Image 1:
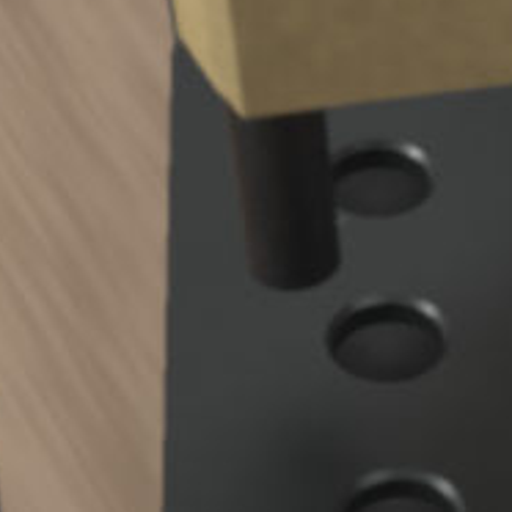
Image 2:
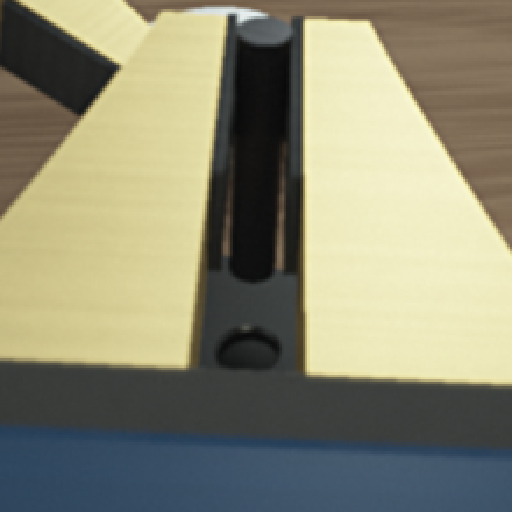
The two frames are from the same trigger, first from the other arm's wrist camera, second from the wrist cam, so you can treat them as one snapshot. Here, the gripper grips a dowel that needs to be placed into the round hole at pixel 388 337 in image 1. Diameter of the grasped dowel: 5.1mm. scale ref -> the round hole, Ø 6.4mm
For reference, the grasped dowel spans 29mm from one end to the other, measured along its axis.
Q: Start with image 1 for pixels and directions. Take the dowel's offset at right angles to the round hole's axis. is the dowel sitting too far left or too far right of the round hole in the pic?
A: too far left

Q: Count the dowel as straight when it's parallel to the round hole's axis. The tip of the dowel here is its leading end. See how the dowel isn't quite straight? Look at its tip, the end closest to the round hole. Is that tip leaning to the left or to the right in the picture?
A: Right

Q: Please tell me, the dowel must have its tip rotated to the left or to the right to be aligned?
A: To the left.

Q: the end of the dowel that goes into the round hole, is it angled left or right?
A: right

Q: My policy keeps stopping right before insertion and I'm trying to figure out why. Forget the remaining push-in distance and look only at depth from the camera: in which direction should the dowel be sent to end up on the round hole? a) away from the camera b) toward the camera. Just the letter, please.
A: a

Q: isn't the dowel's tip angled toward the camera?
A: yes

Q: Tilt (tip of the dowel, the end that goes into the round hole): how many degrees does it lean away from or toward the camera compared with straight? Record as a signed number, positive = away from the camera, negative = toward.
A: -5°
